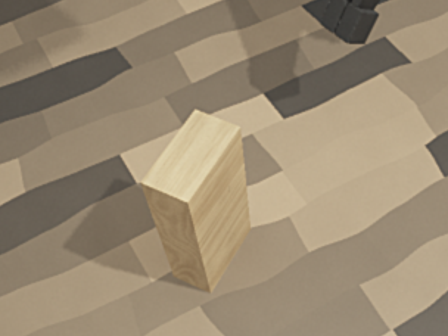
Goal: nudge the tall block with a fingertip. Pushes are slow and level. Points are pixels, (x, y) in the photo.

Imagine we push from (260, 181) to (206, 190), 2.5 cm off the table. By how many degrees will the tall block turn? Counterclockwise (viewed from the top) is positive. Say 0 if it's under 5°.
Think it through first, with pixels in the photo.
In the photo, it goes mostly left.
The center of mass is at (203, 209). Projected to the push's height, it's at (207, 227).
The push's line passes above the center of mass.
Pushing left, above the center of mass, turns it counterclockwise.
Answer: 18
